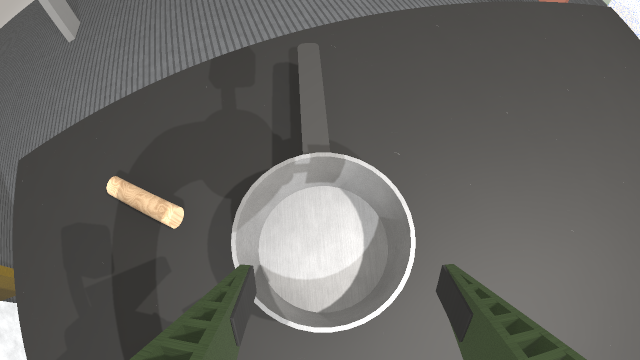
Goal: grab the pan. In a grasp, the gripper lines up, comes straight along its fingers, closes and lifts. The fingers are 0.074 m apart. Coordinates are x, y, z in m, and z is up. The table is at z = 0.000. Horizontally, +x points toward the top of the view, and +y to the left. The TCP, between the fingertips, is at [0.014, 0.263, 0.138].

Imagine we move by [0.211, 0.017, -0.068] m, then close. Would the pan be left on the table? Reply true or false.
true
